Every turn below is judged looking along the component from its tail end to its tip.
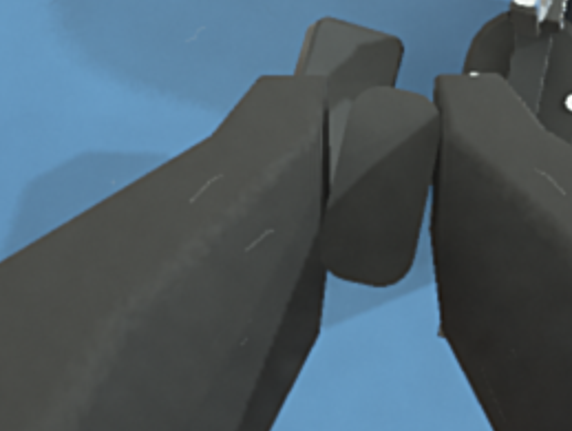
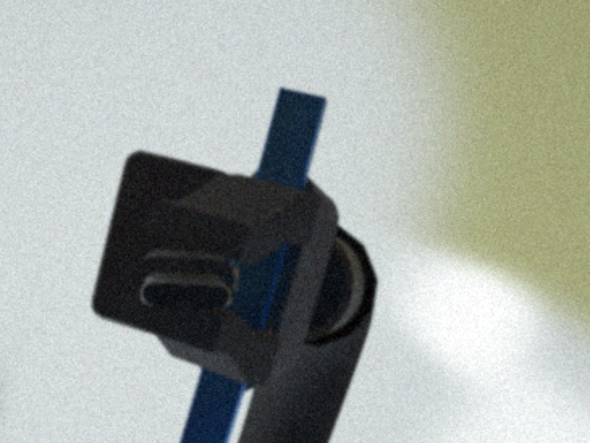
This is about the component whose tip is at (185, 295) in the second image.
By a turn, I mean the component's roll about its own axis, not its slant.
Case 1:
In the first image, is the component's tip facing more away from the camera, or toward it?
Away

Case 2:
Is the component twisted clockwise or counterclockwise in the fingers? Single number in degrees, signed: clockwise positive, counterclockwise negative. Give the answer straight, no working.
13

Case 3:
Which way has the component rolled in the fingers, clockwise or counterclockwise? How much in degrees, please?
Clockwise, 13 degrees
